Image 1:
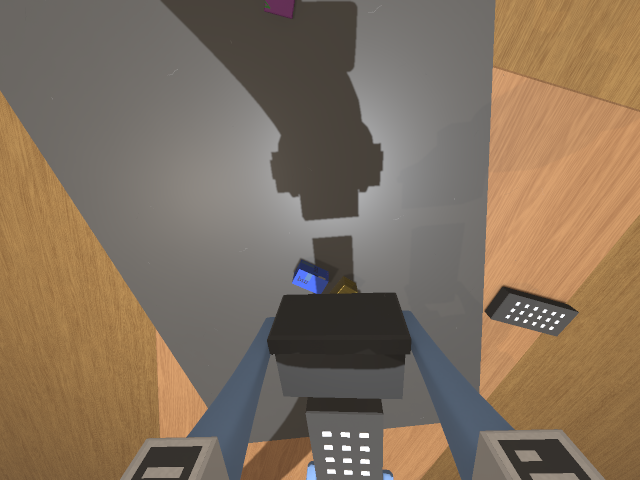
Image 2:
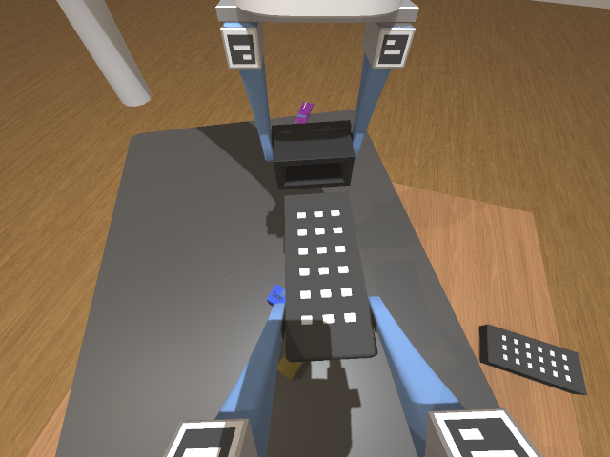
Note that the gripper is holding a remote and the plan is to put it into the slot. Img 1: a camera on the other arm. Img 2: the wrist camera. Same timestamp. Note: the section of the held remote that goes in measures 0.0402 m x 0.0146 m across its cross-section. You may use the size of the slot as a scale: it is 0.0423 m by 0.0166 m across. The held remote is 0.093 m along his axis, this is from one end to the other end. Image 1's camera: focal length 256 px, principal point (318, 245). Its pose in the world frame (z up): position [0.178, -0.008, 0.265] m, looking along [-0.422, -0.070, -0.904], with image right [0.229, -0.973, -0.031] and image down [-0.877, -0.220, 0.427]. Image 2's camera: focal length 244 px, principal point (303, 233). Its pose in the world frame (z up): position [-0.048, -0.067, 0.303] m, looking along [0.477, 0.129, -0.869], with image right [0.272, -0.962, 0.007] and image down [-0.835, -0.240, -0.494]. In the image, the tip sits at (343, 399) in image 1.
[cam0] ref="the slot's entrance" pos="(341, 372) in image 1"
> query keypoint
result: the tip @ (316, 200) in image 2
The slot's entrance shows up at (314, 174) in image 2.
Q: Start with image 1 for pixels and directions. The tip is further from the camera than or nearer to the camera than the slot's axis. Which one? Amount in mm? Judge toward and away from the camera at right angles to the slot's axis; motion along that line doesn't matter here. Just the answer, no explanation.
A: Further, 1 mm

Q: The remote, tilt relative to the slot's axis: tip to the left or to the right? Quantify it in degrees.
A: 0°

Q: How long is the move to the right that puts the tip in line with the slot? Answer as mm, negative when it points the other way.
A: 0

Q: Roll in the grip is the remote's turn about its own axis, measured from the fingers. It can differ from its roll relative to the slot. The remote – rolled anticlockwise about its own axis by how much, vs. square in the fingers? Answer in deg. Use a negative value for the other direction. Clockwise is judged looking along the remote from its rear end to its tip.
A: -3
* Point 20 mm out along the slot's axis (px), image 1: (343, 398)
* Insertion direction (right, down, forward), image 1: [-0.09, -0.91, -0.40]
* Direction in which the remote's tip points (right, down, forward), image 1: [-0.09, -0.91, -0.40]
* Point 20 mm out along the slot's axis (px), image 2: (316, 196)
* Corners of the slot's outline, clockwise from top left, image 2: (282, 167), (345, 163), (343, 181), (285, 184)
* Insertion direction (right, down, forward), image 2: [-0.04, -0.85, 0.52]
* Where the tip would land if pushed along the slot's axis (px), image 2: (314, 175)
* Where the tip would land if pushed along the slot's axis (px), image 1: (341, 370)

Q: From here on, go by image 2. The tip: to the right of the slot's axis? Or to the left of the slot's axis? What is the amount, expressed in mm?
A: 0 mm
